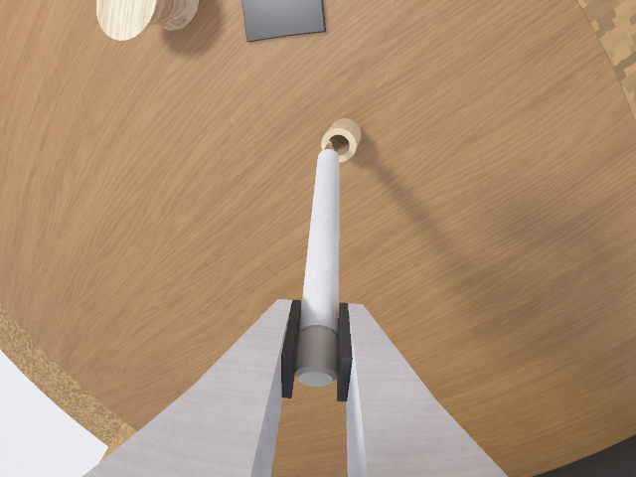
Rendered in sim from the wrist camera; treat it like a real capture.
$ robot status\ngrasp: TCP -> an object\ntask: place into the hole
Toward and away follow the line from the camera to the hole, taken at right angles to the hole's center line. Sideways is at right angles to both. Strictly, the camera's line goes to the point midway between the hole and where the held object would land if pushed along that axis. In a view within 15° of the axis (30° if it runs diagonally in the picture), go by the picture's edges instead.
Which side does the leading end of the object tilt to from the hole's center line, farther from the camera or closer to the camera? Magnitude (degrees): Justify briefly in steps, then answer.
Leading end at [329, 141]
50 mm back along its center line: [326, 192]
If it were straight, that would be at [307, 174]
The difference has a component of 6.6 px farther from the camera
At about 2.19 px/mm, that's 6.6 / 2.19 = 3.0 mm
Its rear end leans asin(3.0 / 50) = 3° that way, so its leading end points closer to the camera
=> closer, 3°

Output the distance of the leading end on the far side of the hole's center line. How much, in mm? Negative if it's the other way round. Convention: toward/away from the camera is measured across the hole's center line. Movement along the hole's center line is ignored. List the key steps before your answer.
Leading end at [329, 141], hole at [338, 145]
Gap along the axis ≈ 11.2 mm
Pushed straight in, it lands at [333, 136]
Its miss has a component of 4.6 px closer to the camera
Scale that way ≈ 1.67 px/mm
Offset = 4.6 / 1.67 = 2.8 mm
=> -2.8

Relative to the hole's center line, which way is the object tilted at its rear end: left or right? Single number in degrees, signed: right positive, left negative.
13

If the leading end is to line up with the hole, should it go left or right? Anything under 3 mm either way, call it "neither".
right

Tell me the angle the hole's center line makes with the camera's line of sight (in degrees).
18°

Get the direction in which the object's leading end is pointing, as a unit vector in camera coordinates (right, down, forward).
[0.05, -0.64, 0.76]
